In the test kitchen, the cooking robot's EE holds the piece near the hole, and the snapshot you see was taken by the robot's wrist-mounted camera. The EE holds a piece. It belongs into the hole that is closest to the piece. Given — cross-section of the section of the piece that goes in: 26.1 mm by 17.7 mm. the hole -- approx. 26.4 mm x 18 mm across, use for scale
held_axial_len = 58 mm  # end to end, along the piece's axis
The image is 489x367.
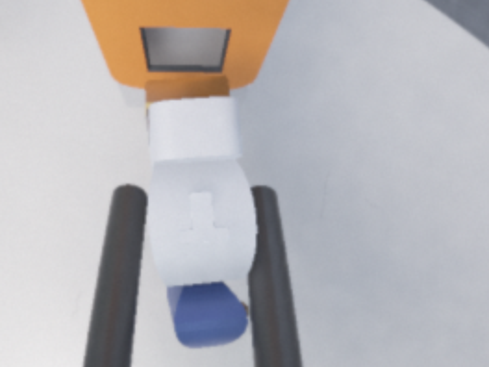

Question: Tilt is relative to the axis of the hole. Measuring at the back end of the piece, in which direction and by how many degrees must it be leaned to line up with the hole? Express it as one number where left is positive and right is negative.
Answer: +6°

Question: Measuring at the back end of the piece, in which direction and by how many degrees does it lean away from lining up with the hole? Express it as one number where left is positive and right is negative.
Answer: -6°

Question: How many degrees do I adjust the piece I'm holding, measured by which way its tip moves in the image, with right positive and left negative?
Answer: 6°

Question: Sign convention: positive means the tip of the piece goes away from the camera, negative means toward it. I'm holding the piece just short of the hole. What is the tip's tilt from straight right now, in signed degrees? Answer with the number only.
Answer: -5

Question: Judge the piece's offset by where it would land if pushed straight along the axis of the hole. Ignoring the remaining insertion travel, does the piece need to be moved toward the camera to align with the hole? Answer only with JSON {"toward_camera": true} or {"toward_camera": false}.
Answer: {"toward_camera": true}

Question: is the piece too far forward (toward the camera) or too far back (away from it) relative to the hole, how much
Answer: too far back, 2 mm

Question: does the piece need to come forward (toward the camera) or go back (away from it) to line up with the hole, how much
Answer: forward, 2 mm
